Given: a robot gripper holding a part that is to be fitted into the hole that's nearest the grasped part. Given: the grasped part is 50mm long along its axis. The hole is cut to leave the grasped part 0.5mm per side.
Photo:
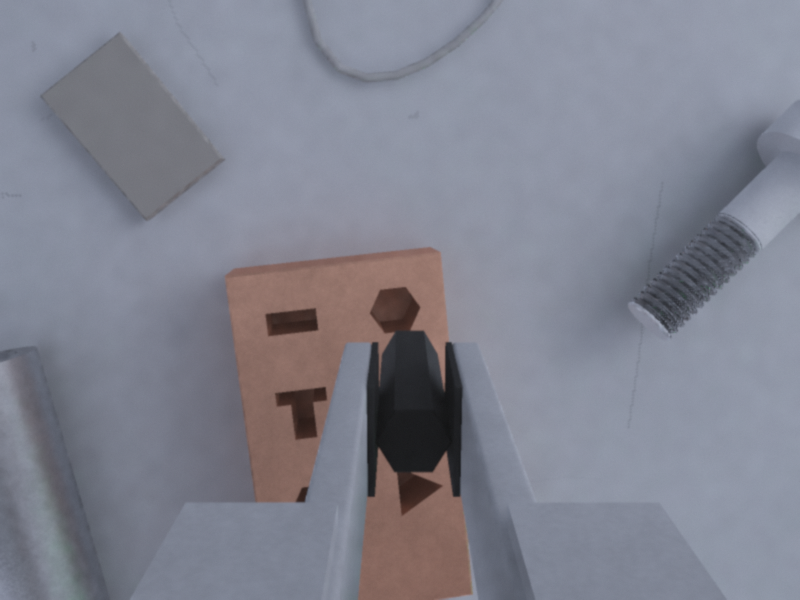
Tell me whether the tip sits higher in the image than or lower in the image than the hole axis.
Lower
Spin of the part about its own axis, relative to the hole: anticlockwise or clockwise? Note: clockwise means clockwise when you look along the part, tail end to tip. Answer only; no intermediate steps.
Clockwise
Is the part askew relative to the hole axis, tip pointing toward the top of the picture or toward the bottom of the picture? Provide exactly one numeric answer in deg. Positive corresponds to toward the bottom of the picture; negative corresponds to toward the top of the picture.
-5
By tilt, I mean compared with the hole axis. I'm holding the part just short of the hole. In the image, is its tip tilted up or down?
Up
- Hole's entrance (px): [395, 310]
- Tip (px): [409, 353]
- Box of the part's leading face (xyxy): [383, 330, 436, 376]
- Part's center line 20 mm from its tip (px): [411, 382]
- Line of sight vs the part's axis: 17 degrees
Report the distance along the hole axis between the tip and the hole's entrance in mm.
Can't tell exactly from nearly end-on: about 21 to 42 mm. A look from the side would settle it.
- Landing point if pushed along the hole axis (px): [396, 328]
